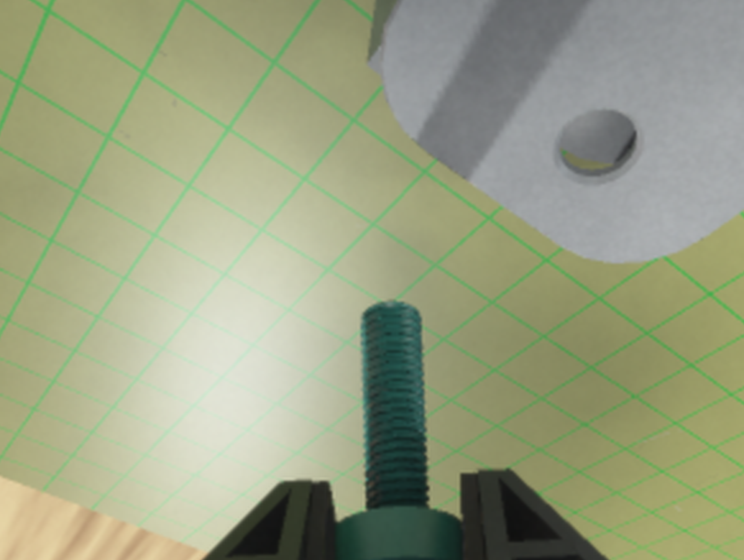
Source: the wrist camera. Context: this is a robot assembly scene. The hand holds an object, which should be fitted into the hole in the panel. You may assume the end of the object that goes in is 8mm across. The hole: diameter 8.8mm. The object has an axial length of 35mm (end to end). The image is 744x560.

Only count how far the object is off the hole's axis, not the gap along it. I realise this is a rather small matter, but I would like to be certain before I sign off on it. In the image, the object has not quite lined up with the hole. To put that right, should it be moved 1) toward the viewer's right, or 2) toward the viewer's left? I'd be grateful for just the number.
1

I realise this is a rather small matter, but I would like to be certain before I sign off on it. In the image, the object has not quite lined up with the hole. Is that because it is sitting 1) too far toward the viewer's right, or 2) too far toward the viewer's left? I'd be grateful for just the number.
2

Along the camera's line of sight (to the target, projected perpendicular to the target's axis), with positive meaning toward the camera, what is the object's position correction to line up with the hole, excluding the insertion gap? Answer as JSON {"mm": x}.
{"mm": 16.7}

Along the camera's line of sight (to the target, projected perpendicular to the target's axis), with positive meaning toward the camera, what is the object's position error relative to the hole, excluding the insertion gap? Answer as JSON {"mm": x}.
{"mm": -16.7}

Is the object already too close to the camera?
No

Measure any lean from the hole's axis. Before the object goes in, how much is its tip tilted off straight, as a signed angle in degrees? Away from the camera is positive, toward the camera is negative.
-12°

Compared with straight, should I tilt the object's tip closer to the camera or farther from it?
Farther from the camera.

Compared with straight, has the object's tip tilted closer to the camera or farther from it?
Closer to the camera.

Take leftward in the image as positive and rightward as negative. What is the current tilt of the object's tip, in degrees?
5°

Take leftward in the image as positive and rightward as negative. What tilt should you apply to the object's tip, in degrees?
-5°
